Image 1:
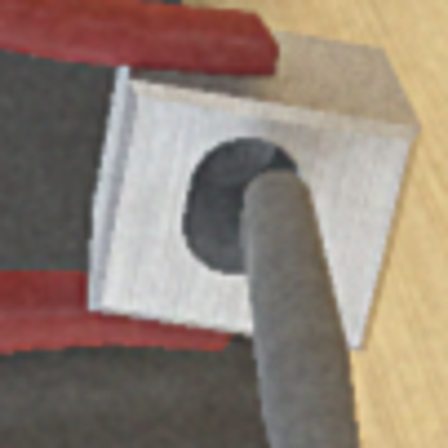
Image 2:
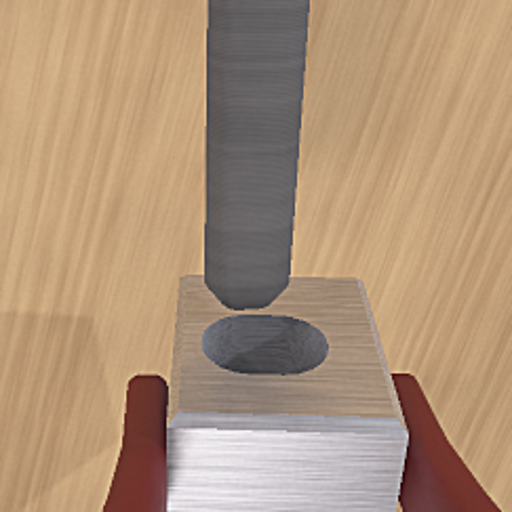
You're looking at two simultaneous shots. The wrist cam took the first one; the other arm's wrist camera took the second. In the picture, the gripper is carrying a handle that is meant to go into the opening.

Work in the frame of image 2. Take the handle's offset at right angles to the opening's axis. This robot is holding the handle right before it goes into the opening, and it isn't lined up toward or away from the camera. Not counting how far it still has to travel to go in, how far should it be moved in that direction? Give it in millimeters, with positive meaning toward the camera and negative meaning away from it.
+3.1 mm

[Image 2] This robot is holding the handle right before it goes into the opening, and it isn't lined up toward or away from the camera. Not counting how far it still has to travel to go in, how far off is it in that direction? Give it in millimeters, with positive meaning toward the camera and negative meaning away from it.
-3.1 mm

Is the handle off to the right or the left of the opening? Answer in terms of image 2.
It's off to the left.

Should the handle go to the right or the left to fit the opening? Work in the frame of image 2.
It should go to the right.

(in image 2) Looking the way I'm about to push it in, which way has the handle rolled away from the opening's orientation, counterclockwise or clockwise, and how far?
Counterclockwise, 8°.

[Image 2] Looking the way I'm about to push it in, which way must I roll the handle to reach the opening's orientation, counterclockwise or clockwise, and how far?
Clockwise, 8°.
